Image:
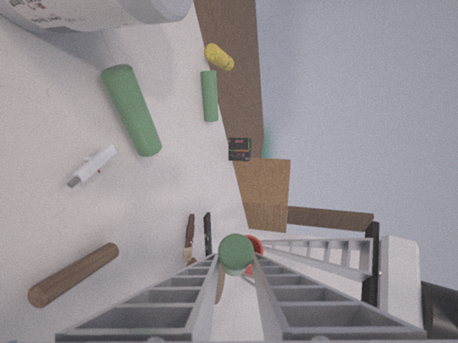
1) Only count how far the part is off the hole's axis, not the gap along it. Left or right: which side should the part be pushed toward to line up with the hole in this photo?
right

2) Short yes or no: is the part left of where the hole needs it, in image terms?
Yes

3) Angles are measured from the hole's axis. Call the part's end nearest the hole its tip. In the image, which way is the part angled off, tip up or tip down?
Tip up

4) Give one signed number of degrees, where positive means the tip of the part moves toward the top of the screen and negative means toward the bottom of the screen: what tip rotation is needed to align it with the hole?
-6

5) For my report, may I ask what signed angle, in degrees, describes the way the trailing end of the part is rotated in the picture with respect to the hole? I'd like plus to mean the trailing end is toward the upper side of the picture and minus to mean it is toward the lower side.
-6°

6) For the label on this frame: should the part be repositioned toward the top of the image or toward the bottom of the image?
Top

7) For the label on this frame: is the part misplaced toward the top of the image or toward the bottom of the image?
Bottom

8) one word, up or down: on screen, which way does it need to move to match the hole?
up
